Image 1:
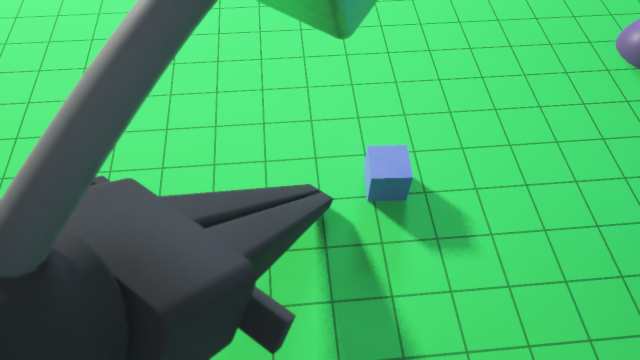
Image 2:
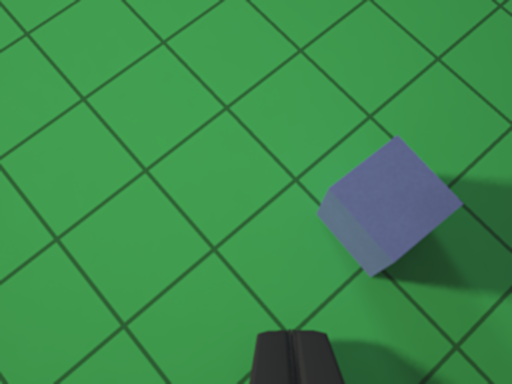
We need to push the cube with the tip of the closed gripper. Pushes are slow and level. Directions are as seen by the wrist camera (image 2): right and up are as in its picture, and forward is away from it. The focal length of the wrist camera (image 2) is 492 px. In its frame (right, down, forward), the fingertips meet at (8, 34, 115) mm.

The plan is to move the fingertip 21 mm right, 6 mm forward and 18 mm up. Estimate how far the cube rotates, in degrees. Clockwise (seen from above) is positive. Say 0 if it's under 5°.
-21
